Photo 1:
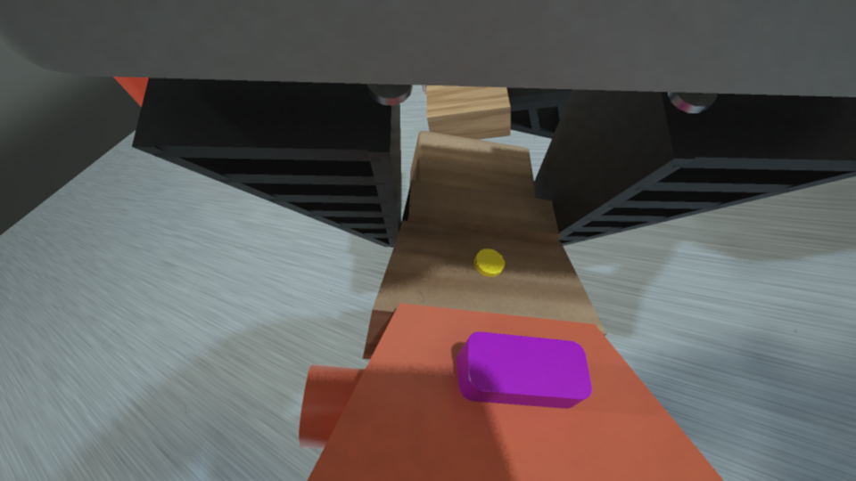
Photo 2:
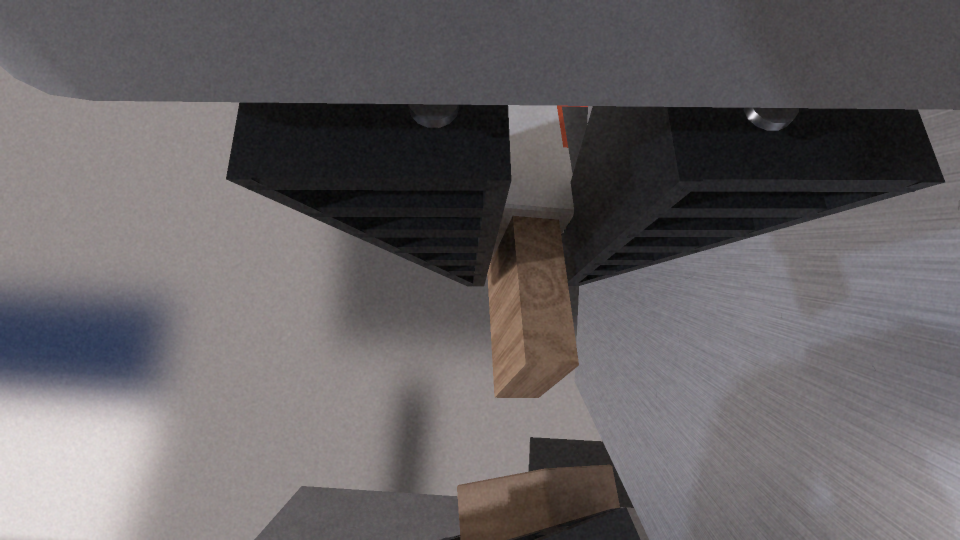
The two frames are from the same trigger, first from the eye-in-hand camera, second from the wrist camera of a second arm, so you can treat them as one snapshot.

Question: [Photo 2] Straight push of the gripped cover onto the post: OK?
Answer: No. Swing the gripped cover's rear end 3° left and 3° closer to the camera, pivoting on its leading end. Roll it 20° counterclockwise, as seen from its rear end. Move the gripped cover 2.4 mm right and 0.5 mm closer to the camera. Then push it straight on.
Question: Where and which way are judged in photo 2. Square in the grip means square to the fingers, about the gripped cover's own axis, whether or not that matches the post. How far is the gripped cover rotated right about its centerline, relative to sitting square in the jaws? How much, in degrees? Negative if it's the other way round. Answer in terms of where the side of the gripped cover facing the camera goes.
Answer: 9
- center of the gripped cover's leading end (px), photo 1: [468, 160]
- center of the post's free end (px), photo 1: [469, 126]
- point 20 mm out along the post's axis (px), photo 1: [474, 172]
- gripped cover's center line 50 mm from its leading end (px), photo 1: [475, 333]
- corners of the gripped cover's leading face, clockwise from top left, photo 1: [419, 129], [530, 147], [510, 187], [409, 172]
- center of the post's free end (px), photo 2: [532, 383]
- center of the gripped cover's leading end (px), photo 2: [528, 475]
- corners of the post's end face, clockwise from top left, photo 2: [525, 364], [579, 365], [538, 398], [494, 397]
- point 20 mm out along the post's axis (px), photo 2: [542, 491]
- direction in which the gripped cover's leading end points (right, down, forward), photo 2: [-0.10, -0.91, 0.41]
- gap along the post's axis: 17.2 mm
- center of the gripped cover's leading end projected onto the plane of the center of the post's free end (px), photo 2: [521, 384]
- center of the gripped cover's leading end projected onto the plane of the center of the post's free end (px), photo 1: [464, 121]
